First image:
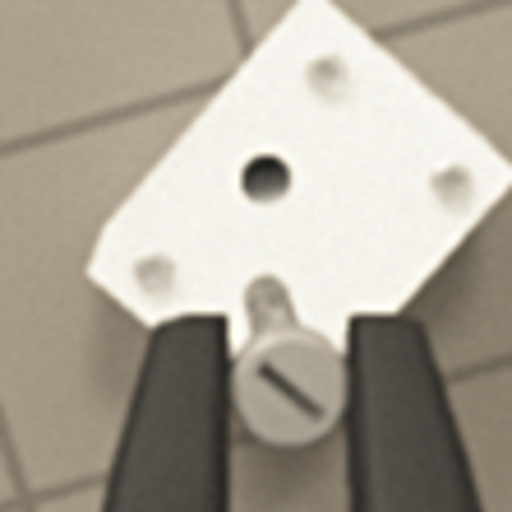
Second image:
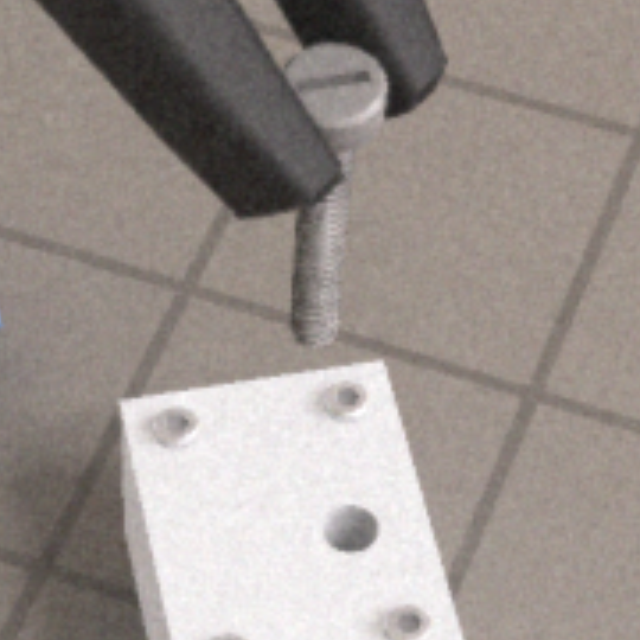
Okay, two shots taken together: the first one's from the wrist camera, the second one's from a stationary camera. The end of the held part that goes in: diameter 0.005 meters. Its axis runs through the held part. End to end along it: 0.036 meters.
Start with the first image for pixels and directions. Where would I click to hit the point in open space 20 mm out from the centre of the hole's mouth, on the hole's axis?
(267, 214)
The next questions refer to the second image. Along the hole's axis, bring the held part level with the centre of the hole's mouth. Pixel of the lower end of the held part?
(302, 496)
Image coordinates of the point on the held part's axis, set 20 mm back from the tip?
(323, 200)
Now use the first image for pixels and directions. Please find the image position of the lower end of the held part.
(266, 296)
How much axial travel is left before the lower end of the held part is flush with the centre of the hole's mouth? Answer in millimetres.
28 mm
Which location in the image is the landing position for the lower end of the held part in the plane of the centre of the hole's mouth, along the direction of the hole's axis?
(264, 236)
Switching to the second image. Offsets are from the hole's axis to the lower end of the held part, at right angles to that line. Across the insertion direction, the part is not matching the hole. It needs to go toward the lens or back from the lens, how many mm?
Toward the lens, 4 mm.
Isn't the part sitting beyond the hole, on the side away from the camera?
Yes
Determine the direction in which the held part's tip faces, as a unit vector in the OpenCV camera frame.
[0.01, 0.43, 0.90]
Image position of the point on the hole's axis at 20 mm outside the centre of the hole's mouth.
(360, 414)
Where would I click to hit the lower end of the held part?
(313, 329)
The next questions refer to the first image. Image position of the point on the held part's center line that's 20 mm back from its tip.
(278, 344)
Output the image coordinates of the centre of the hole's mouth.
(266, 180)
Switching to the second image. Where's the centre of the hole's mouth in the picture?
(350, 528)
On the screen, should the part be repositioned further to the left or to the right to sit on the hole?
It should be repositioned further to the right.
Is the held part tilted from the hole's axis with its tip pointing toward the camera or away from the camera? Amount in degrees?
3 degrees away
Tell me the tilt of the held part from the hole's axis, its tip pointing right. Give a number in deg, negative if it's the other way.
-1
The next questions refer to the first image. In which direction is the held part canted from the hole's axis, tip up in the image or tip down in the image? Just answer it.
down
